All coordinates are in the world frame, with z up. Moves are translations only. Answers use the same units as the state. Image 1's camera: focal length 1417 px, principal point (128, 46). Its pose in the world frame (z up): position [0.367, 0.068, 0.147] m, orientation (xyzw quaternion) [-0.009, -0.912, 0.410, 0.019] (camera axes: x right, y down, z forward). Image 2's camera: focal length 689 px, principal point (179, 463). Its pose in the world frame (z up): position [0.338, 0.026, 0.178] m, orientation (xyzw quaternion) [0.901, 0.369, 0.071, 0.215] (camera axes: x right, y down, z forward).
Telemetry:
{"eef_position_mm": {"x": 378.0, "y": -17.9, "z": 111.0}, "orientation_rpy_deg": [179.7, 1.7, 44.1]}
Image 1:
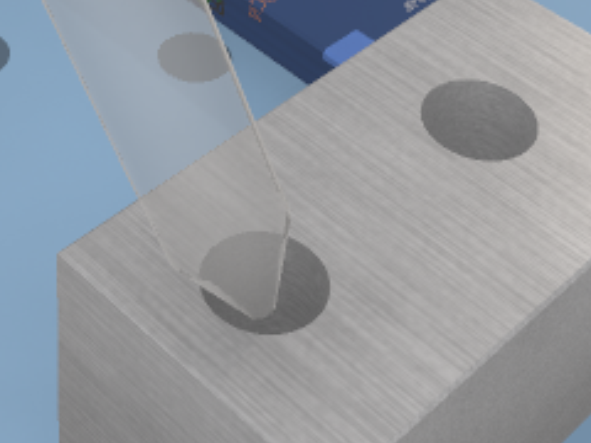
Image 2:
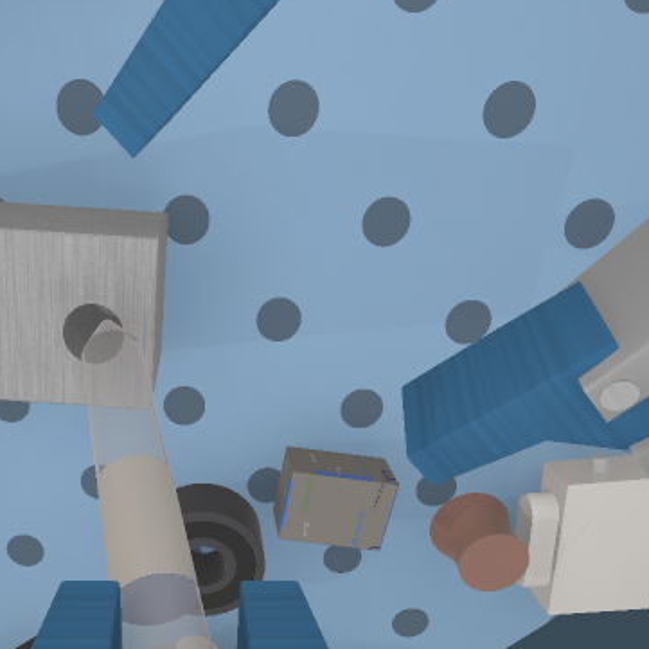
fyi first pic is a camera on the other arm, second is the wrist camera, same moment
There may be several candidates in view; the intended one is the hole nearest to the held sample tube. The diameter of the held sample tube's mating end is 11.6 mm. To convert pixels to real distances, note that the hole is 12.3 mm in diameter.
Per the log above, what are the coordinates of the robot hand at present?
{"x": 378.0, "y": -17.9, "z": 111.0}
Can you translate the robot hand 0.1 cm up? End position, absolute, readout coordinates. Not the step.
{"x": 378.0, "y": -17.9, "z": 112.0}
